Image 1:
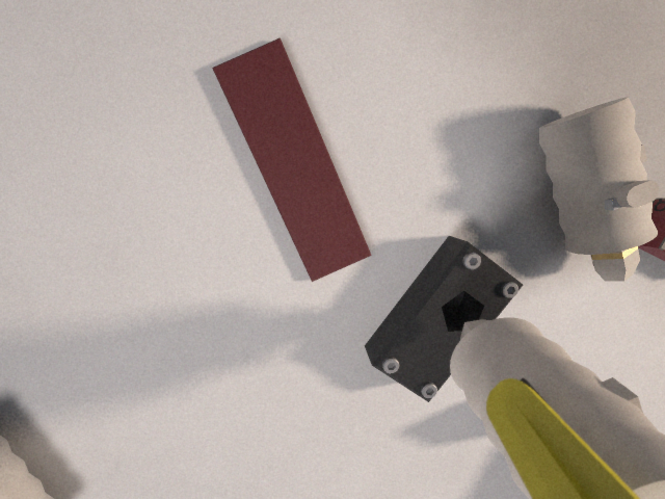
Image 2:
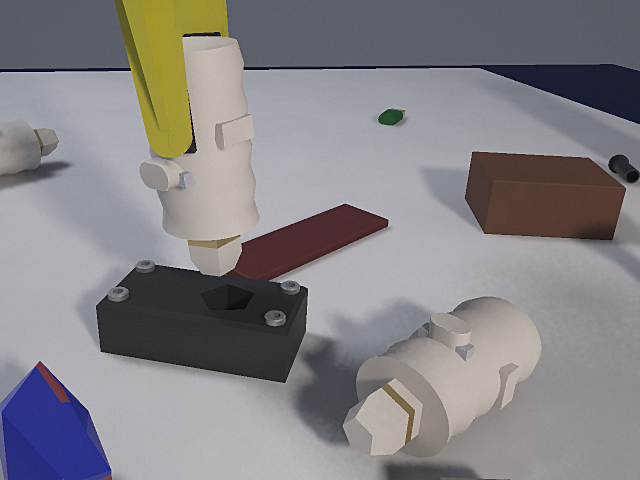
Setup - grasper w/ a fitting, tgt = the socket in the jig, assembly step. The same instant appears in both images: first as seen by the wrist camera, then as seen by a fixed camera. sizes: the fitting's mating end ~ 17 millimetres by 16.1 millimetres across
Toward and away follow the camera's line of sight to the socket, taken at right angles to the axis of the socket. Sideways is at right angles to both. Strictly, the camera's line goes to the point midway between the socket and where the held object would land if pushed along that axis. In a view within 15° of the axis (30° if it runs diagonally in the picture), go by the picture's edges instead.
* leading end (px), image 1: (473, 331)
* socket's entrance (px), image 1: (462, 313)
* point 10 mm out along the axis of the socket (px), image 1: (474, 322)
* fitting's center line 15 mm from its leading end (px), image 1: (493, 353)
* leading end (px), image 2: (217, 268)
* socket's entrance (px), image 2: (227, 297)
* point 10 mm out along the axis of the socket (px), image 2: (227, 272)
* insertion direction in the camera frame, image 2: [-0.06, 0.90, 0.42]
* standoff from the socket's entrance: 11 mm
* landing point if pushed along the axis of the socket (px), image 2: (218, 298)
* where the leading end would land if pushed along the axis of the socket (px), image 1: (460, 320)
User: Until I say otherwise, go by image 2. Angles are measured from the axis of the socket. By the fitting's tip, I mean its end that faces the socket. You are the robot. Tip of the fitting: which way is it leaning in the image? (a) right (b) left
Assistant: a
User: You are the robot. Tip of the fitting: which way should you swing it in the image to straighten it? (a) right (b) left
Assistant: b
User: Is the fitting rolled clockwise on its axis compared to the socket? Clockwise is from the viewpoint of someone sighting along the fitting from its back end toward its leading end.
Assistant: yes
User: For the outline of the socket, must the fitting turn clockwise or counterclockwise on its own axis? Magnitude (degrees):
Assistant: 26° counterclockwise
